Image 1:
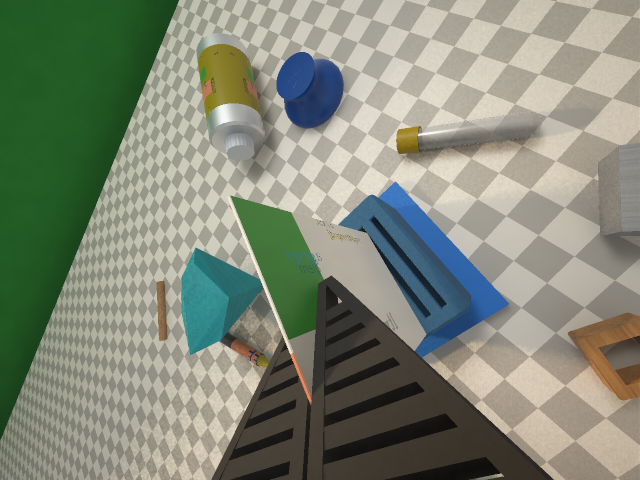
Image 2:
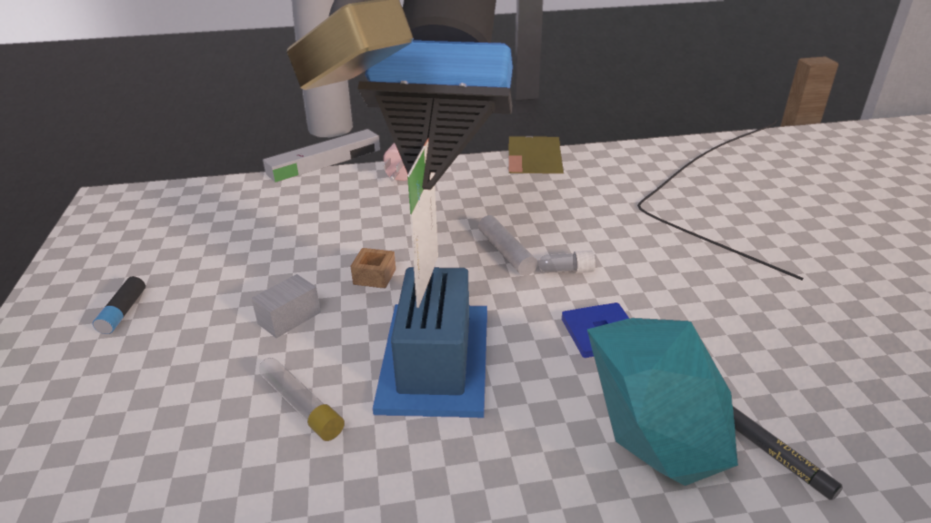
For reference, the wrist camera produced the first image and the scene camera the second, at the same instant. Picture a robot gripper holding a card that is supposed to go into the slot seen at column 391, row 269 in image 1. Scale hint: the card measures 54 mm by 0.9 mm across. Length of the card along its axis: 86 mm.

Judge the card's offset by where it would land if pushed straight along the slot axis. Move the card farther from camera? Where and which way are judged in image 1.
Yes
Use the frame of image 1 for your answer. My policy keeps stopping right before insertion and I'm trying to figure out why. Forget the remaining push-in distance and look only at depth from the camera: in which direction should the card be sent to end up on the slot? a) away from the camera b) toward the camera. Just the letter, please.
a
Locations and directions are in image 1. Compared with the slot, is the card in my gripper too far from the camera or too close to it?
It's too close to the camera.
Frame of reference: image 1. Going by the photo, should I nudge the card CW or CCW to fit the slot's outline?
Nudge it 8° CCW.
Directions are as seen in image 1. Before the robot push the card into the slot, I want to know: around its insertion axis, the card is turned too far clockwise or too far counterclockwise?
Too far clockwise
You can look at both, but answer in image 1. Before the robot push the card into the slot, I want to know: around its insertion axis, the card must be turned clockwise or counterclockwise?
Counterclockwise
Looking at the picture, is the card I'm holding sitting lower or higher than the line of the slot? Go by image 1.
lower
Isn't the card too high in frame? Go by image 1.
No
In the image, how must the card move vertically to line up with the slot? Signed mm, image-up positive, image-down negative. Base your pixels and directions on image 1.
+6 mm
